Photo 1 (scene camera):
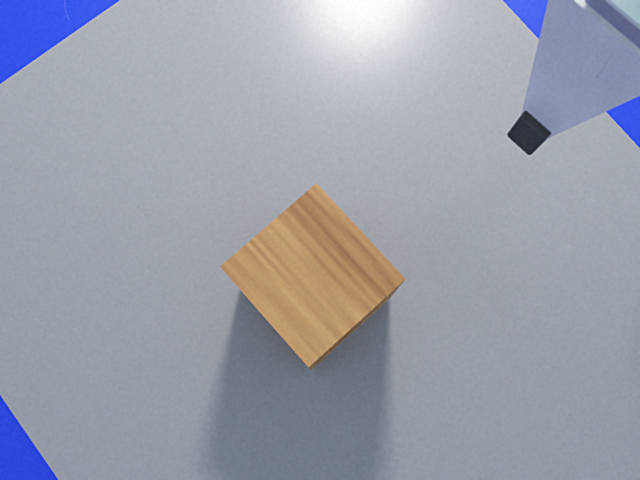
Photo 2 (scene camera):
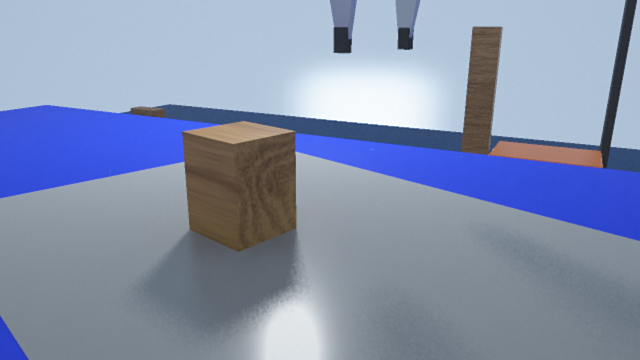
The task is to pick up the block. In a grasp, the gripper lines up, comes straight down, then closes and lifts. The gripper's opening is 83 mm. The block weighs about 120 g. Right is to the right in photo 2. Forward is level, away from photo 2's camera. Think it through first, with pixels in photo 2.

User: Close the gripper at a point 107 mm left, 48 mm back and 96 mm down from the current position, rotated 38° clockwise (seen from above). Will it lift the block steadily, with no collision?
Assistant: Open fingertips: (183, 184) and (292, 178)
Their height above the table: 24 mm
Way in: clear.
The fingers overlap it by 46 mm from their tips.
They meet a corner or a slope.
That's too steep for friction to hold.
Answer: No.
